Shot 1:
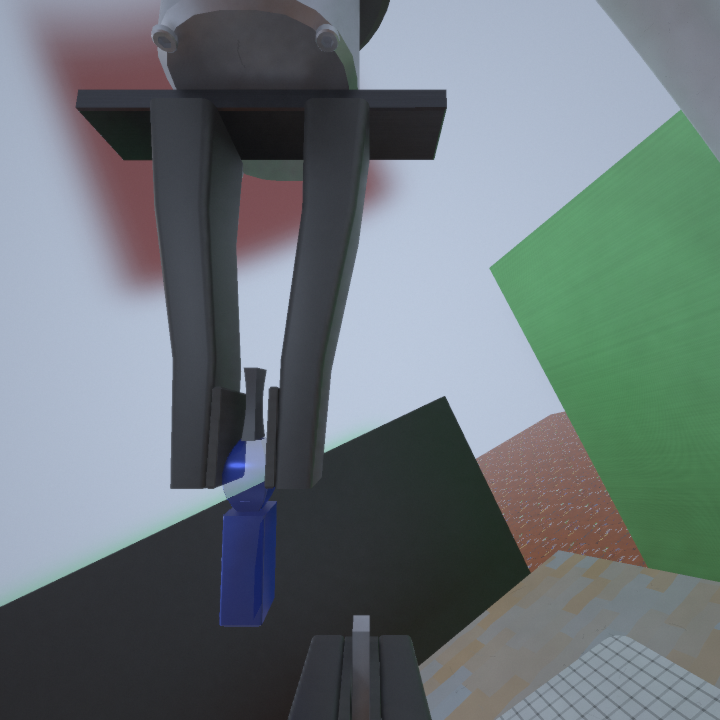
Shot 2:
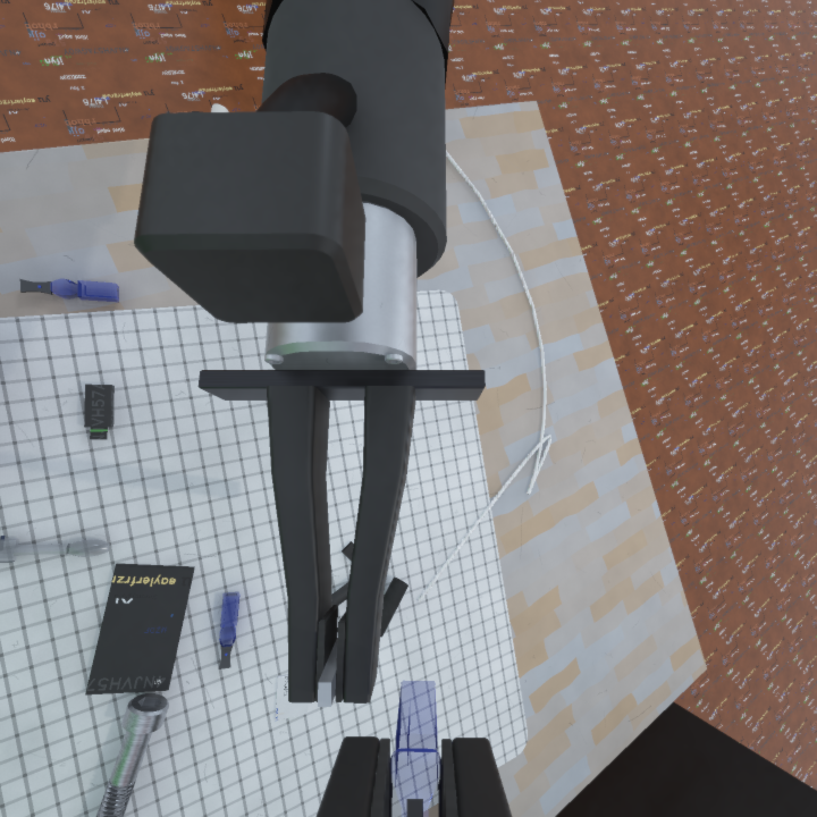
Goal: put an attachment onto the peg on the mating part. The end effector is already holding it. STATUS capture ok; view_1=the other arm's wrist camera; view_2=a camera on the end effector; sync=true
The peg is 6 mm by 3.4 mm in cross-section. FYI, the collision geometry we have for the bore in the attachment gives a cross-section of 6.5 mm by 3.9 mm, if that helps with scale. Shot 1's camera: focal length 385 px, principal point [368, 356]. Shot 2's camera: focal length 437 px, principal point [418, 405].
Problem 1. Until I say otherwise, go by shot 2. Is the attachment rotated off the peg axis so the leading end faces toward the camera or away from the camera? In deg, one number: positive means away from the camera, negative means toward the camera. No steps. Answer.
+3
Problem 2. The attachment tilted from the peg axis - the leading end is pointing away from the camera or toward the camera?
away
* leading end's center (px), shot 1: [248, 611]
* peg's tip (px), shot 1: [361, 623]
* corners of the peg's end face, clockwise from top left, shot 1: [353, 615], [369, 615], [369, 631], [352, 631]
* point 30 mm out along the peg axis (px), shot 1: [361, 475]
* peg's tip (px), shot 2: [324, 694]
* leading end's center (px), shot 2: [418, 703]
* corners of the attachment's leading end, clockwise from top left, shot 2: [401, 679], [435, 680], [435, 727], [400, 727]
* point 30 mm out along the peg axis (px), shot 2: [288, 789]
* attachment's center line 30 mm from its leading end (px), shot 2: [415, 797]
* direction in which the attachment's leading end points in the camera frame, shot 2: [0.02, 0.11, 0.99]
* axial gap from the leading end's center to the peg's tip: 2 mm
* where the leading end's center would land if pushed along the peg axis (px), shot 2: [418, 699]
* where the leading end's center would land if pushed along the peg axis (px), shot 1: [248, 620]
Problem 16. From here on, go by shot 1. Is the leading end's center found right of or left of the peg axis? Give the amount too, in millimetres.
left, 24 mm
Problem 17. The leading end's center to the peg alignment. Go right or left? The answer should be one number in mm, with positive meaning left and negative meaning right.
-24
